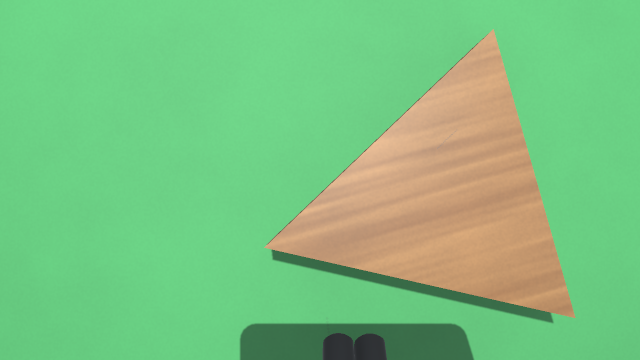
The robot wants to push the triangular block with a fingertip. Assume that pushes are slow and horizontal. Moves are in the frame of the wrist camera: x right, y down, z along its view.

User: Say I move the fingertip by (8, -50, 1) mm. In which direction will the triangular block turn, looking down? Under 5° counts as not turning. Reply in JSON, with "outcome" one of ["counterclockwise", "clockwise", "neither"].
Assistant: {"outcome": "clockwise"}
